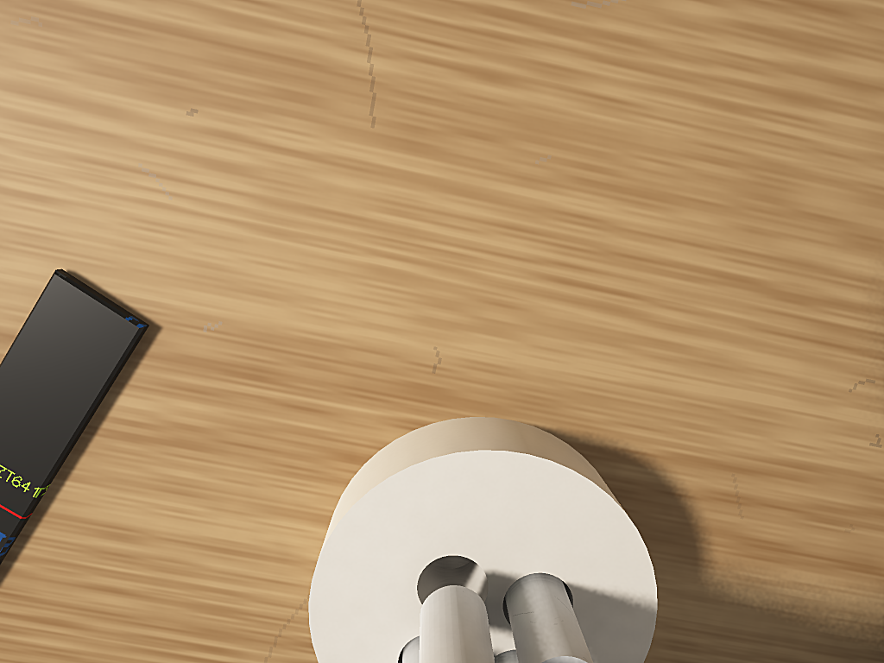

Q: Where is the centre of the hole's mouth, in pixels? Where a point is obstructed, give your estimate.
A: [452, 587]

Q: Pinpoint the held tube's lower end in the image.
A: [453, 612]

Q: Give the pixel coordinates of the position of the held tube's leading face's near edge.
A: [451, 585]

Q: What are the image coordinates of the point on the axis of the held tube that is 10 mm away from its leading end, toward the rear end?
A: [456, 652]

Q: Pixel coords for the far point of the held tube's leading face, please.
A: [455, 638]

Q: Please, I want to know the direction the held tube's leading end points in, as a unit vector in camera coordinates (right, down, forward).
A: [-0.02, -0.18, 0.98]

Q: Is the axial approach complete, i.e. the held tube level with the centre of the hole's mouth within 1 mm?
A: No

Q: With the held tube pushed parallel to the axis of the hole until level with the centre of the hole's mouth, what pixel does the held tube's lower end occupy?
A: [451, 590]

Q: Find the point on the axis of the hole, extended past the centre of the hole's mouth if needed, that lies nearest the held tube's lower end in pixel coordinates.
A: [454, 609]

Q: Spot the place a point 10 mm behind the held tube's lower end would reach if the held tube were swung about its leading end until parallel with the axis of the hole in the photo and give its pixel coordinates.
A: [455, 652]

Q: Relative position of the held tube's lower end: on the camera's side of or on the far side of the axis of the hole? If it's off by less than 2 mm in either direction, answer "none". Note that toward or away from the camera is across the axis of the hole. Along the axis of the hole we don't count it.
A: none

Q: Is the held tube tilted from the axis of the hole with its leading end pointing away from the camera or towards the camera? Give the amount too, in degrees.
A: 0 deg
